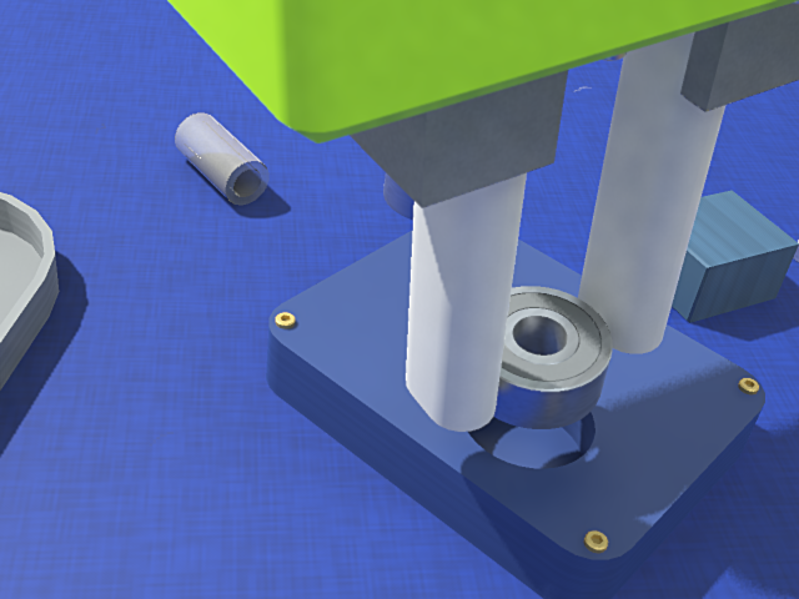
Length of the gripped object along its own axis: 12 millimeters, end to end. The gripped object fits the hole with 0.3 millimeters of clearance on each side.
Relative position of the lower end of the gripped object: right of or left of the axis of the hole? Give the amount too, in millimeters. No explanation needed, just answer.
left, 1.4 mm
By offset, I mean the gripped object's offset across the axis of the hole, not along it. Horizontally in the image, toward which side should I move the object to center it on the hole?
The right.
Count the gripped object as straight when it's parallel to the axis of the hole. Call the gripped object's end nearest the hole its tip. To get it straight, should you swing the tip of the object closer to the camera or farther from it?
closer
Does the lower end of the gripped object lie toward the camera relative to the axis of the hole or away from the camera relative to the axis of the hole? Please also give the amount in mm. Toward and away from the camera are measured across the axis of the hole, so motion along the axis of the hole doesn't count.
toward, 2.6 mm
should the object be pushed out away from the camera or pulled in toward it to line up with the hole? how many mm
pushed out away from the camera, 2.6 mm
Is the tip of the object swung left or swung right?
It's swung right.
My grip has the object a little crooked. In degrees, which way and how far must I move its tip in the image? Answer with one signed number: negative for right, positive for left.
2°
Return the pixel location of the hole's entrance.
(527, 417)
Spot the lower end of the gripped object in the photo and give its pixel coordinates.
(532, 374)
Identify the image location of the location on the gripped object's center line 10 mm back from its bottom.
(538, 340)
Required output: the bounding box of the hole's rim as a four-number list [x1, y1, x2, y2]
[460, 370, 595, 468]
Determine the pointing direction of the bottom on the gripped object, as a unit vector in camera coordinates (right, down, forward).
[-0.05, 0.72, 0.70]
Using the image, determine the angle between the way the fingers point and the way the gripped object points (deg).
3°
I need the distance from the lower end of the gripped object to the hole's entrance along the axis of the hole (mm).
14.2 mm
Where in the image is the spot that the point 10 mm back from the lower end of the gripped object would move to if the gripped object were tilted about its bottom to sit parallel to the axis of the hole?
(542, 337)
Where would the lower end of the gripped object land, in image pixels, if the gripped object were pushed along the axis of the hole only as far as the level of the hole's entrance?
(519, 423)
